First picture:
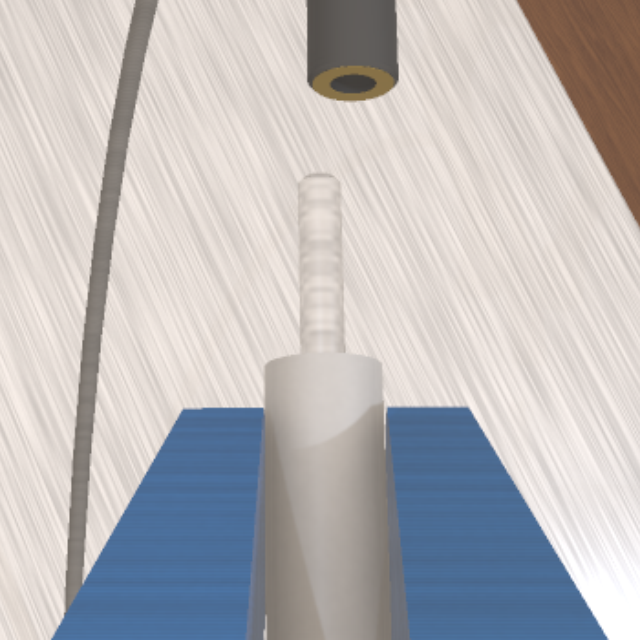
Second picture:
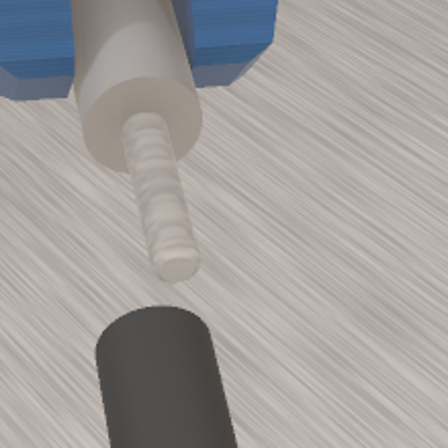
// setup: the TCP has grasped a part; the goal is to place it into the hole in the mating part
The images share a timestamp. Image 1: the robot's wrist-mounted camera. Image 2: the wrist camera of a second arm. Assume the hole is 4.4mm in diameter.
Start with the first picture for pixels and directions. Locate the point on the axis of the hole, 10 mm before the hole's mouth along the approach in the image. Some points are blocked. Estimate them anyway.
[355, 182]

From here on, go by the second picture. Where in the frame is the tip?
[177, 269]

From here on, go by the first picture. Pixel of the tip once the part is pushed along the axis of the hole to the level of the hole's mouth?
[318, 89]

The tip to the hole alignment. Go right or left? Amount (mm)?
Right, 3 mm

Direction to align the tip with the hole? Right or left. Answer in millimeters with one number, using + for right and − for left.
+3

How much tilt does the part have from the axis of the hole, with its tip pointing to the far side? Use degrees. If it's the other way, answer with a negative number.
+1

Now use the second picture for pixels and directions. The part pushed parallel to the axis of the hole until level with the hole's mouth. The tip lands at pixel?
[196, 352]

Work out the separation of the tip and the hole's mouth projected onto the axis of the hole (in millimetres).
9 mm

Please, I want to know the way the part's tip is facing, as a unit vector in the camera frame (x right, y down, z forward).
[0.13, 0.75, -0.65]

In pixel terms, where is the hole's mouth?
[152, 344]

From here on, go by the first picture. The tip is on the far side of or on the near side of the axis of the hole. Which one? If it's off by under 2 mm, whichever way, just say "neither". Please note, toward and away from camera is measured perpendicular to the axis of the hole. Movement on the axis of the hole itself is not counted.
neither

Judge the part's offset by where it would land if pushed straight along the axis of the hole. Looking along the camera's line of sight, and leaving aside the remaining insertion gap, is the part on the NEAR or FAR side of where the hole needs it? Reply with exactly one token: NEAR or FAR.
FAR

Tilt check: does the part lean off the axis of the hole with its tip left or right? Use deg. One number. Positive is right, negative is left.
-1

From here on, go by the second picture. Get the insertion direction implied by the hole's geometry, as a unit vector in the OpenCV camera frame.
[0.12, 0.74, -0.66]

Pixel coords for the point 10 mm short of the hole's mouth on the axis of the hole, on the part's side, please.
[133, 253]

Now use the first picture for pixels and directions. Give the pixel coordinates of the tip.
[319, 178]

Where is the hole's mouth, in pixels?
[353, 83]
